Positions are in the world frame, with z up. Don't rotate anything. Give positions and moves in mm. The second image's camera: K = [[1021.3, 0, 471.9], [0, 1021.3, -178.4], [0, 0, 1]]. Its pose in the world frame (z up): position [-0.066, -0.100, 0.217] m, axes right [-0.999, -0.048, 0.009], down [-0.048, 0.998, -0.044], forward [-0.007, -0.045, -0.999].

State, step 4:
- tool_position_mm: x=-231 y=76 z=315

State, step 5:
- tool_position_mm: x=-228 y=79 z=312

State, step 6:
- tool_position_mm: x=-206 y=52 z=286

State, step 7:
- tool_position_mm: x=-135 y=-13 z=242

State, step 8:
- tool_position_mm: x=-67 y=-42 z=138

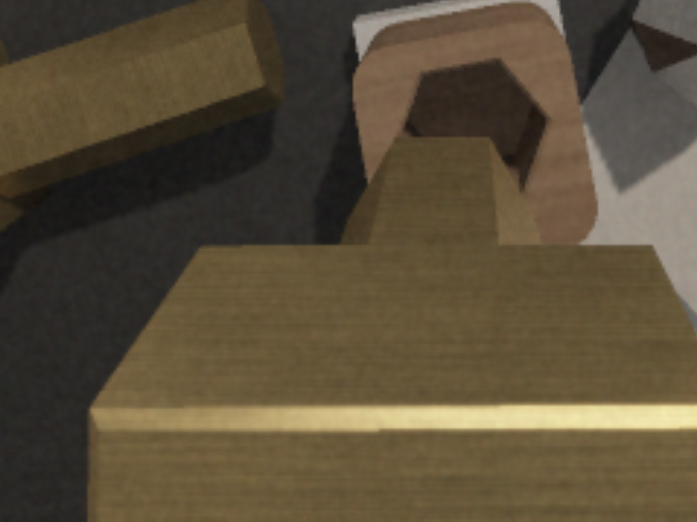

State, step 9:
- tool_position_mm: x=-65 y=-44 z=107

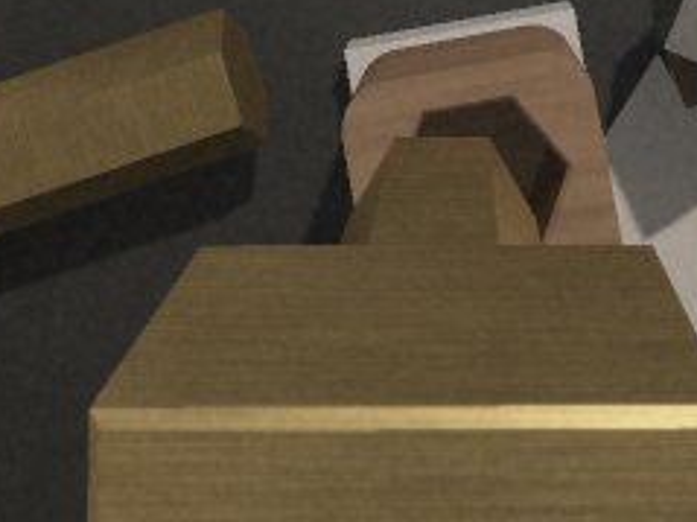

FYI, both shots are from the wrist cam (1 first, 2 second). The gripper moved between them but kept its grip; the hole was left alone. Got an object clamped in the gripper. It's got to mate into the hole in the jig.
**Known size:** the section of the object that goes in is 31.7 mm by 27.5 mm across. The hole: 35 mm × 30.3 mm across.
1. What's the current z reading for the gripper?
107
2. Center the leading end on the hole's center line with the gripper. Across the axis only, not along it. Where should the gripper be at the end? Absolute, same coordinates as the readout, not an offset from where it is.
x=-72 y=-42 z=107
